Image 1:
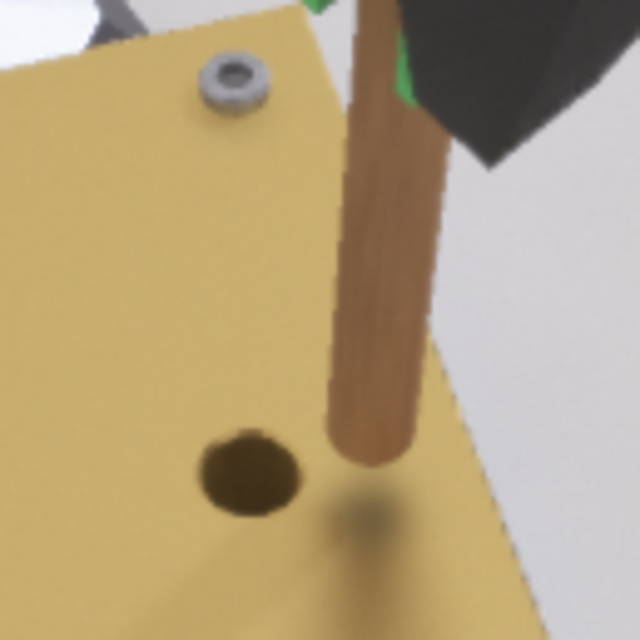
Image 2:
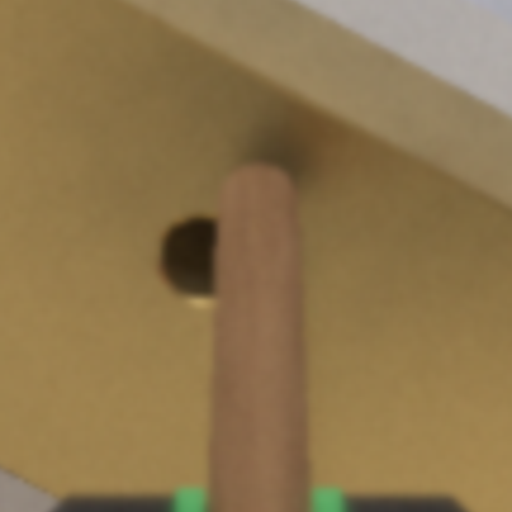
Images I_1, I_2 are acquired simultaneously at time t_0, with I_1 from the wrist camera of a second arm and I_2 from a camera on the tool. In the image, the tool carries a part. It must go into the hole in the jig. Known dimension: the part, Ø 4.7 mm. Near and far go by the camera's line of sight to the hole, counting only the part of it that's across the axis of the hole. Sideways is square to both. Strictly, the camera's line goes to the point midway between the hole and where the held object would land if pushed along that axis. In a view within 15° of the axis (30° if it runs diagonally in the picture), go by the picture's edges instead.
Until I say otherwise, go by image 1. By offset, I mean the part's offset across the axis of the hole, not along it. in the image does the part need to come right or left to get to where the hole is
left
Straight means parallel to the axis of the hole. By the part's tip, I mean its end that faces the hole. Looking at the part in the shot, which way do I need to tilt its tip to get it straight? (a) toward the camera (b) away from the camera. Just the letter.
a
